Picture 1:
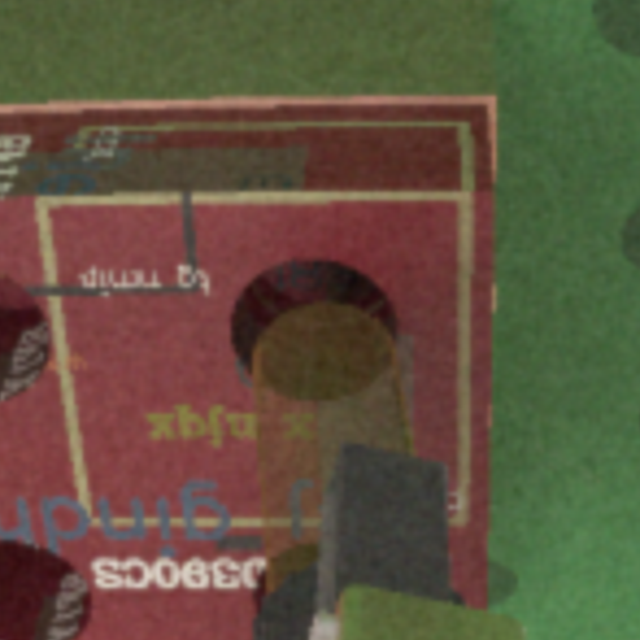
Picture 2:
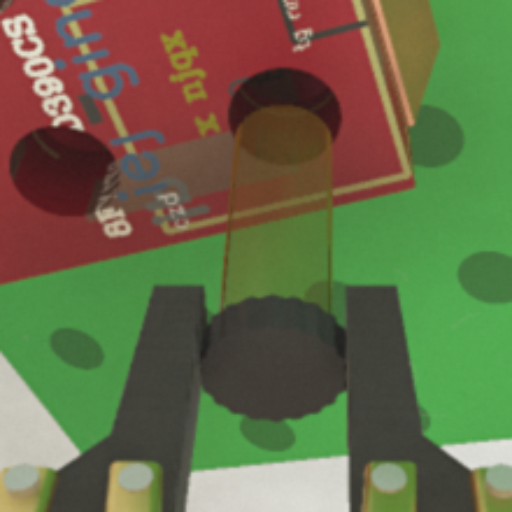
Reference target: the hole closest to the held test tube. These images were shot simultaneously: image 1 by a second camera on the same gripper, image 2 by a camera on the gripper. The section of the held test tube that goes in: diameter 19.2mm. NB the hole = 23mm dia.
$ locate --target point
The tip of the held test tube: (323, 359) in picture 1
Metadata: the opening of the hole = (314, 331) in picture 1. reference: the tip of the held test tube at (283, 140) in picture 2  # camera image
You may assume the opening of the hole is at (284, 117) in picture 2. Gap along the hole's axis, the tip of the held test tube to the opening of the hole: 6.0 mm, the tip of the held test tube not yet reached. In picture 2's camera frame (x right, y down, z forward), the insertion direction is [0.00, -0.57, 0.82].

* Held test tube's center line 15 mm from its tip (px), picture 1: (332, 427)
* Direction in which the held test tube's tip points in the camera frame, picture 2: [0.00, -0.67, 0.74]
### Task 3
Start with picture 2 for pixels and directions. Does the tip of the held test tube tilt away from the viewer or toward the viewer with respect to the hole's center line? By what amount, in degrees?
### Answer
Toward, 7.4°
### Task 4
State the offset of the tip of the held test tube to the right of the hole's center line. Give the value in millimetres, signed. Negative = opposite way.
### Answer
0.0
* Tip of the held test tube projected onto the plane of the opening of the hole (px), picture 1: (325, 335)
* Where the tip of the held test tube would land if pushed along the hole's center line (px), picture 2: (284, 124)
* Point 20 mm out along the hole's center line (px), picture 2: (281, 172)
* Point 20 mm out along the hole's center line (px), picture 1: (305, 416)
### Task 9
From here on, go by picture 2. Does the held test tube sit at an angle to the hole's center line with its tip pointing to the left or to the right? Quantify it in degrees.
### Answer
Left, 0.6°
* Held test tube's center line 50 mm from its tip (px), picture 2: (275, 333)
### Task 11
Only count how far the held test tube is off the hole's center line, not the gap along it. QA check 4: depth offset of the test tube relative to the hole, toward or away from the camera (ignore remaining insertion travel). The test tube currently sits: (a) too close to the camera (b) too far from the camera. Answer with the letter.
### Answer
b
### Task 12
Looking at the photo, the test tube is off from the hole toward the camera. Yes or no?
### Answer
No
